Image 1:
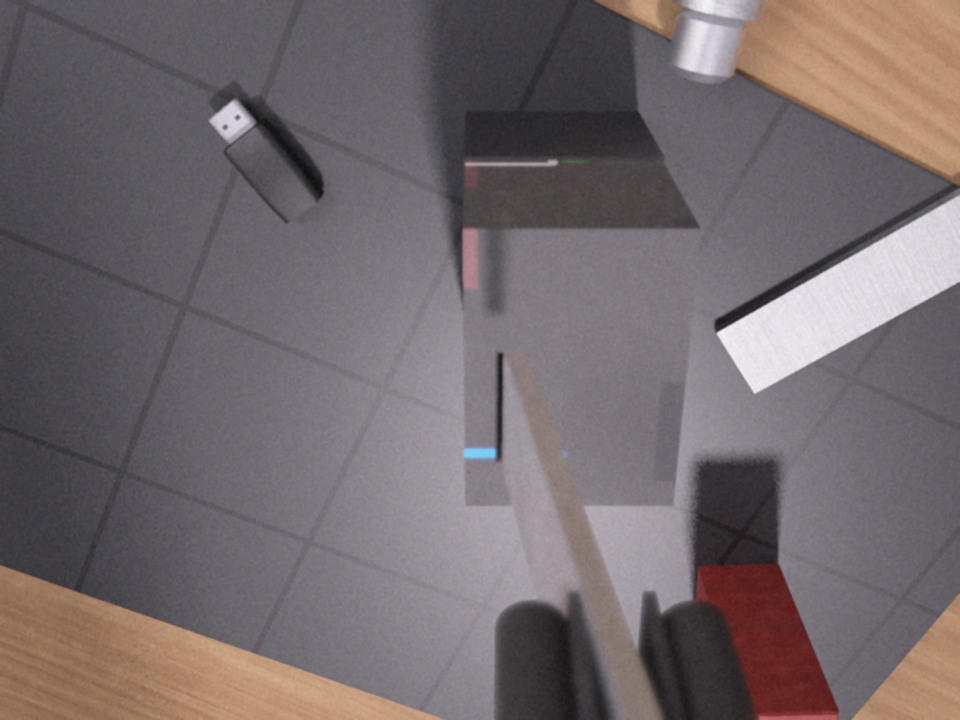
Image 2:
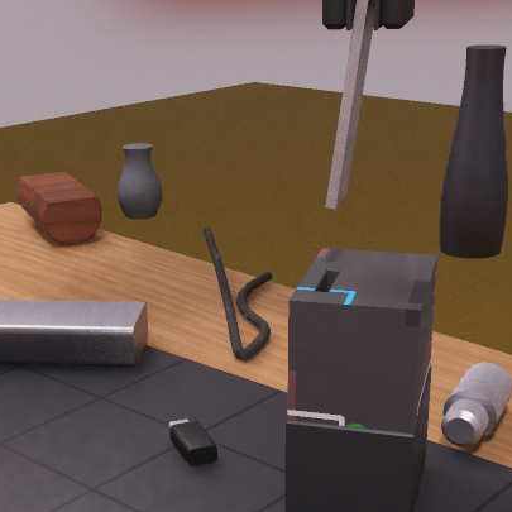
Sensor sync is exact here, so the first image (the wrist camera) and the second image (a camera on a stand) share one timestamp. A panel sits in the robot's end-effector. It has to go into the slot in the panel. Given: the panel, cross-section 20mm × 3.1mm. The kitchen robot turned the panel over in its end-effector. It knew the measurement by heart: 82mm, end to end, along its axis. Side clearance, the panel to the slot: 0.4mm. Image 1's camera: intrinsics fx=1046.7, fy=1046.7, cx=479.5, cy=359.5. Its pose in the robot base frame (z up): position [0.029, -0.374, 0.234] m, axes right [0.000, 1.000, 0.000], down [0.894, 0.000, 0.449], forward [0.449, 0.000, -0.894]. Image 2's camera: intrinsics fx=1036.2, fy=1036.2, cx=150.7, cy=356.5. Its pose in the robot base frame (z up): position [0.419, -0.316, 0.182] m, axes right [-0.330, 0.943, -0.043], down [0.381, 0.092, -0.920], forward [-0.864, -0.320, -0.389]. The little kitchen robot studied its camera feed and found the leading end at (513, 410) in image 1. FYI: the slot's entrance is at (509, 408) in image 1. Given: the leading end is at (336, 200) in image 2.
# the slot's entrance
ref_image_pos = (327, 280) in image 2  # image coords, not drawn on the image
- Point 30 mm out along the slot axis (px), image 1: (514, 508)
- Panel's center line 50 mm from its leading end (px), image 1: (585, 642)
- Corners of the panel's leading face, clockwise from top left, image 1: (503, 350), (525, 348), (522, 466), (502, 468)
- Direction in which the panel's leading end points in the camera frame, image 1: [-0.12, -0.45, 0.89]
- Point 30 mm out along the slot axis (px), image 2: (330, 183)
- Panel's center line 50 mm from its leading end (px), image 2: (362, 33)
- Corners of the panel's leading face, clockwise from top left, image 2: (336, 192), (346, 193), (335, 210), (325, 208)
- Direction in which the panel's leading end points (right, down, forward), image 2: [-0.07, 0.90, 0.43]
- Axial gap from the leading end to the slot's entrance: 22 mm
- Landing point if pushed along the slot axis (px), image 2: (334, 268)
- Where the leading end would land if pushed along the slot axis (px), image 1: (509, 345)
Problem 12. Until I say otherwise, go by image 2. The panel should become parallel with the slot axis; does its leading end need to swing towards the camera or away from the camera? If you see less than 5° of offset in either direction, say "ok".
ok
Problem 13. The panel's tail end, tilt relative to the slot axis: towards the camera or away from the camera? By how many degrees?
Towards, 1.4°
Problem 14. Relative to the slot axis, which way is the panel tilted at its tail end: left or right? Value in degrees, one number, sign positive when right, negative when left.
7.0
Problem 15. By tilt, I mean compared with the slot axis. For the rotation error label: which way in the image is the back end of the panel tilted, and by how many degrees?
Right, 7.0°
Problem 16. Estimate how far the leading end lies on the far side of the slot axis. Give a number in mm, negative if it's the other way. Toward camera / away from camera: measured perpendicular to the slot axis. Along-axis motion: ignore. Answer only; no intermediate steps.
12
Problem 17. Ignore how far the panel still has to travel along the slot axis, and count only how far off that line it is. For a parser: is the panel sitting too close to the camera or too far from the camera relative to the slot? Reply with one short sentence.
It is too far from the camera.
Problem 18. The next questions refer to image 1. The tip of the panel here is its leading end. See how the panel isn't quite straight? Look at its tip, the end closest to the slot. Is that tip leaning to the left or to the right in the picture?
Left
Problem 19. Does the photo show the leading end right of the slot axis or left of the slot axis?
Right
